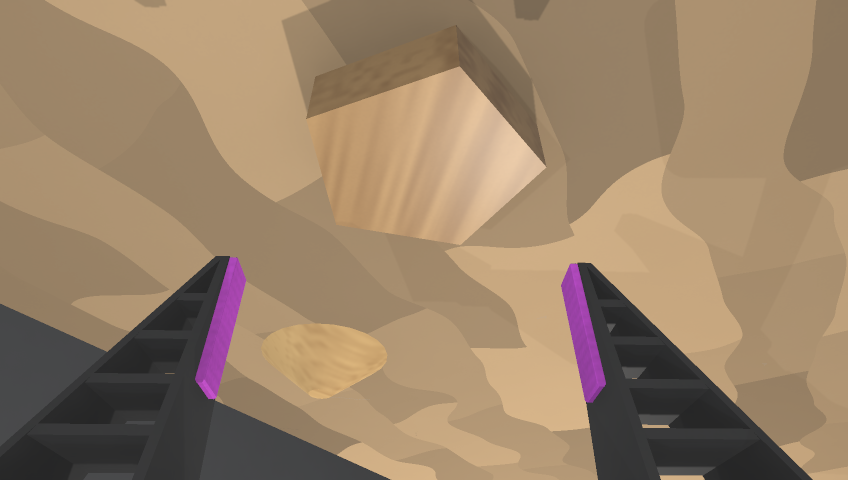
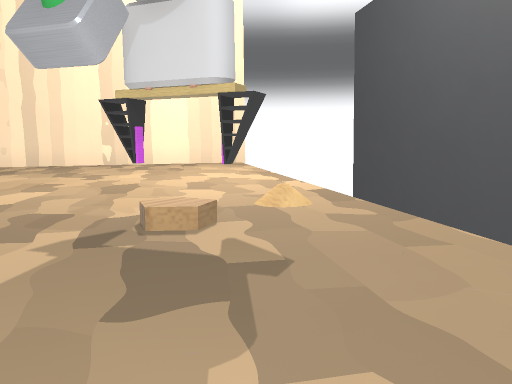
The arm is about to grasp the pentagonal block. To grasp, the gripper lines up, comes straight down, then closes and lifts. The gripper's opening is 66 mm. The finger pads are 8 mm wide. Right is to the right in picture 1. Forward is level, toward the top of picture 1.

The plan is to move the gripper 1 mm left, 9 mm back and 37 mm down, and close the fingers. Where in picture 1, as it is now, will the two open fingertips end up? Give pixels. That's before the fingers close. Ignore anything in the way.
(279, 175) and (530, 181)

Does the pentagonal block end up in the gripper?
Yes.

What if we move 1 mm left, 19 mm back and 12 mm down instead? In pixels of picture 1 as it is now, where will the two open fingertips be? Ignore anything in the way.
(270, 273) and (537, 278)

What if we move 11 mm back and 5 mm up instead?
(250, 318) and (557, 323)
